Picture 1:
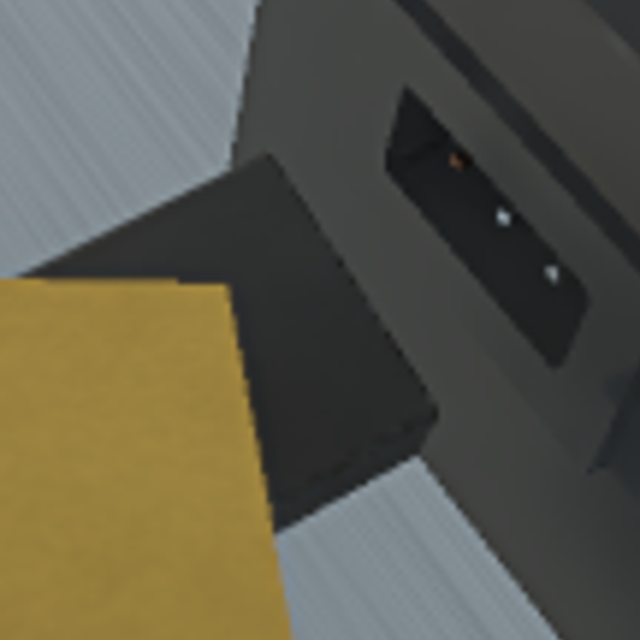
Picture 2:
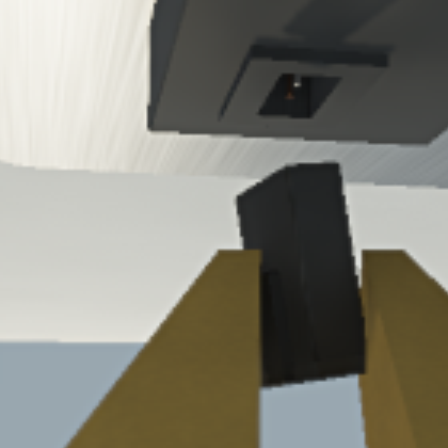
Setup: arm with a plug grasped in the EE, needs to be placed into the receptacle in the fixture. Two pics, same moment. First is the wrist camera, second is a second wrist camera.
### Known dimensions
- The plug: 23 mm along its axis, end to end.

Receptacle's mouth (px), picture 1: (480, 227)
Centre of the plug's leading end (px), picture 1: (344, 302)
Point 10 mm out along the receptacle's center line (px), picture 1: (321, 299)
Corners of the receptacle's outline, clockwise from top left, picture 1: (404, 80), (592, 295), (558, 377), (381, 167)
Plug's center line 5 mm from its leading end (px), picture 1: (257, 348)
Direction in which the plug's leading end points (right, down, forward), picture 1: [0.86, -0.44, 0.25]
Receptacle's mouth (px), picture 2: (297, 97)
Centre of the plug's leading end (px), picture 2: (284, 179)
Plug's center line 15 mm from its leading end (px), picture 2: (304, 310)
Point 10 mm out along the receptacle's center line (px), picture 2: (297, 182)
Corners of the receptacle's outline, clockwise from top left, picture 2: (281, 73), (343, 77), (311, 118), (255, 115)
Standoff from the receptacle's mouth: 10 mm
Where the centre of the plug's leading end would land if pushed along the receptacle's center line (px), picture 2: (284, 92)
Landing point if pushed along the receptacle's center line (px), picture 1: (508, 227)
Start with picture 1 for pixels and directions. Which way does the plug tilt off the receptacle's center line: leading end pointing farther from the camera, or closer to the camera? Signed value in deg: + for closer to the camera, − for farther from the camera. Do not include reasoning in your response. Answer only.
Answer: 8
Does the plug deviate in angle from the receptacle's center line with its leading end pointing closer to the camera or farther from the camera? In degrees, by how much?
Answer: 8° closer
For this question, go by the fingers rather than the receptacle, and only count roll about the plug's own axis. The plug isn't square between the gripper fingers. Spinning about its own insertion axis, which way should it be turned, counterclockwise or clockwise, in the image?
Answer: counterclockwise
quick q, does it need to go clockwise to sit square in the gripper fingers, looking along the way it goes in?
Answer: no
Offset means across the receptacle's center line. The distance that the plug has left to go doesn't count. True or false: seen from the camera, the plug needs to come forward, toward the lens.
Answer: False
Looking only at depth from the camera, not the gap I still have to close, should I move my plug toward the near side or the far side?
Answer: Toward the far side.
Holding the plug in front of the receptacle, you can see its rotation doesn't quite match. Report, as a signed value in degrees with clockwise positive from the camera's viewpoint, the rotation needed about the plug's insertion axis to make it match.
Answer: -12 degrees
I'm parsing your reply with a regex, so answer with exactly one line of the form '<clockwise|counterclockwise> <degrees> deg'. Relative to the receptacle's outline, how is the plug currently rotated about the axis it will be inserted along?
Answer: clockwise 12 deg
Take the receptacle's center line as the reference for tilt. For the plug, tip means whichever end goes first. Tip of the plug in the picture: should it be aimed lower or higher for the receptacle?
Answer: lower
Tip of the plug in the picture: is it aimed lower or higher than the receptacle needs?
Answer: higher
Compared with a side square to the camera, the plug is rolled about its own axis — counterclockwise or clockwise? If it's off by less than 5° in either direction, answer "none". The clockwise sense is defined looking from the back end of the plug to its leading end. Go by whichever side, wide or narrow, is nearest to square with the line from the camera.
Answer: Counterclockwise
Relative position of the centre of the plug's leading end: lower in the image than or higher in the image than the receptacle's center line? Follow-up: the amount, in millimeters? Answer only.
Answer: 1 mm lower
